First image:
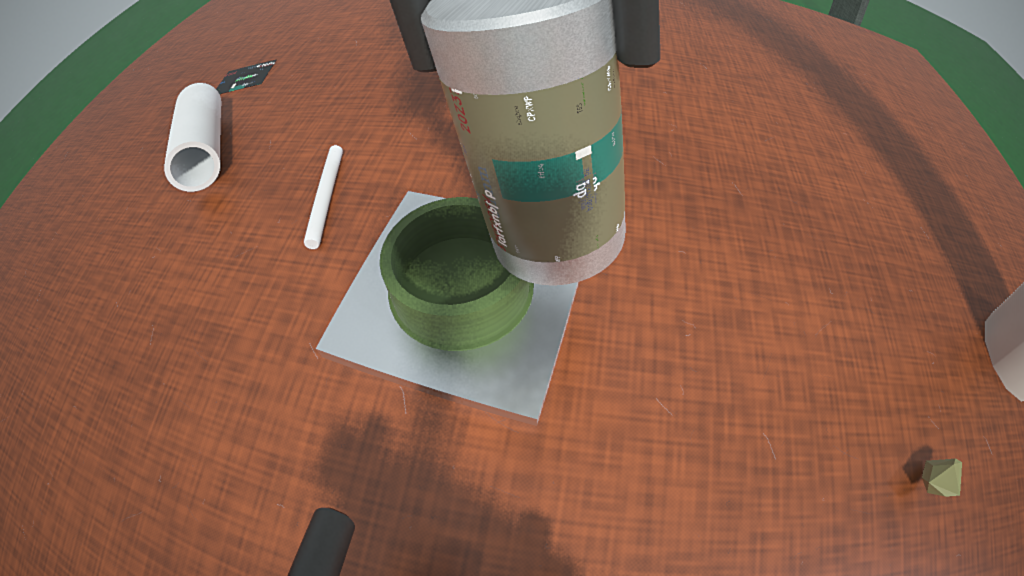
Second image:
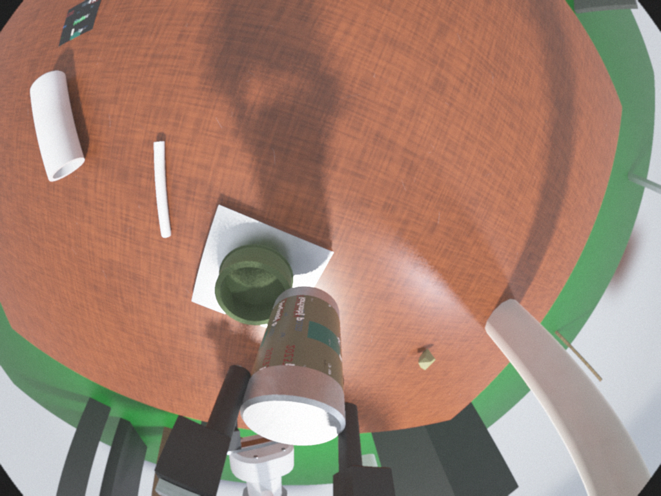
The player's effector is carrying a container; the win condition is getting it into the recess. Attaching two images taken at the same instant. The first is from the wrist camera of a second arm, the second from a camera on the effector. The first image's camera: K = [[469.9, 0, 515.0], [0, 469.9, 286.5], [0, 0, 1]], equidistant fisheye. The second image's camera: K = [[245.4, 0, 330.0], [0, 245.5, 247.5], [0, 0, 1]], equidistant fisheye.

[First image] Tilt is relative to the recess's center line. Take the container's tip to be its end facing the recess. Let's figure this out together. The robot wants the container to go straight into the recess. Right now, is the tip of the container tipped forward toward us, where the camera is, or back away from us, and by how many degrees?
Forward toward us, 4 degrees.
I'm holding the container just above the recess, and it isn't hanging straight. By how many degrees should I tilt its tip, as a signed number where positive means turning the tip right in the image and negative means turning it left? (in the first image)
-10°
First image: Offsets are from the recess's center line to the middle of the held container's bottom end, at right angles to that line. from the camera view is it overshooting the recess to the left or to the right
to the right
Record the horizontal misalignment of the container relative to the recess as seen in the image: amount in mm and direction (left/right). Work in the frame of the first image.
41.7 mm right
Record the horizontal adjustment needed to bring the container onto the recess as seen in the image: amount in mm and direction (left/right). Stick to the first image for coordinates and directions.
41.7 mm left
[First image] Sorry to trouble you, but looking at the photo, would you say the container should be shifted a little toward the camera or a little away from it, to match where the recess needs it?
away
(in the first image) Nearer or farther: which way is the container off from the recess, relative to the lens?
Nearer
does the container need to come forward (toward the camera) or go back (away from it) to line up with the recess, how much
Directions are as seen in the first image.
back, 5.0 mm
